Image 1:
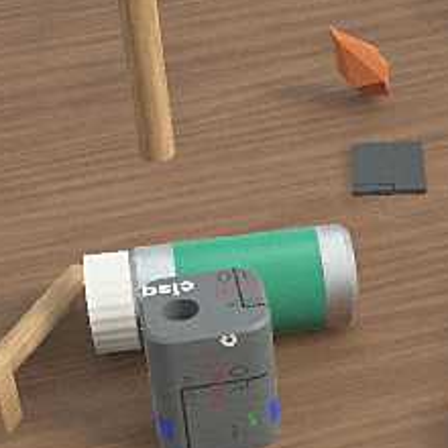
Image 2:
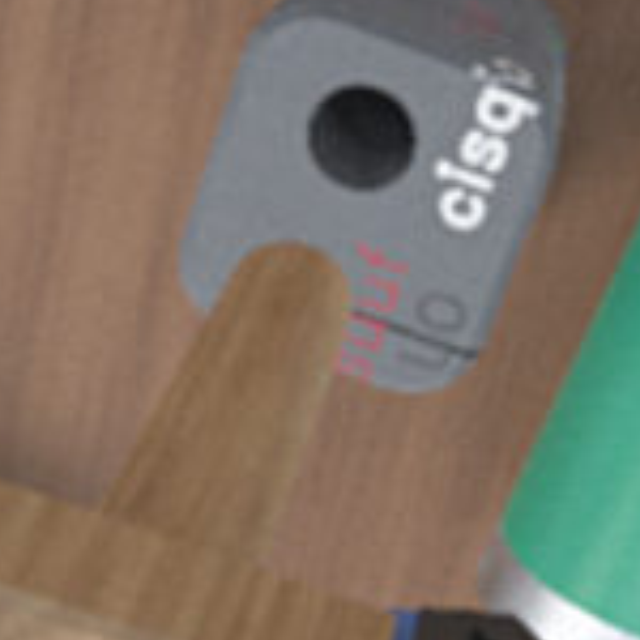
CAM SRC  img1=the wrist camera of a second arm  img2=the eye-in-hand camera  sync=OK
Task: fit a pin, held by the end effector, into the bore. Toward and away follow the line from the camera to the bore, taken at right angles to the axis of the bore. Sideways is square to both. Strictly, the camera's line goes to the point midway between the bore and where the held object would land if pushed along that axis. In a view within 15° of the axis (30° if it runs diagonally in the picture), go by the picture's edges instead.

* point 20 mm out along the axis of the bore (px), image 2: (329, 206)
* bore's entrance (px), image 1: (180, 309)
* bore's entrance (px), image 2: (361, 138)
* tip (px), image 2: (290, 301)

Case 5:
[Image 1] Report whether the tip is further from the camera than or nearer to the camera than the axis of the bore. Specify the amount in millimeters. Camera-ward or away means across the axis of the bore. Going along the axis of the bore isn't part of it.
0.3 mm further
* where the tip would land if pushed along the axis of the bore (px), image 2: (367, 134)
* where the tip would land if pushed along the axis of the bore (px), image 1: (178, 309)
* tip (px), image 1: (156, 153)
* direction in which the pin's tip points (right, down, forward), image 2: [-0.01, -0.37, 0.93]
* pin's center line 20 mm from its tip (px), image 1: (145, 69)
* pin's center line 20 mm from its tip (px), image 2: (234, 422)
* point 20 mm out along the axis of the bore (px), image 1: (170, 239)
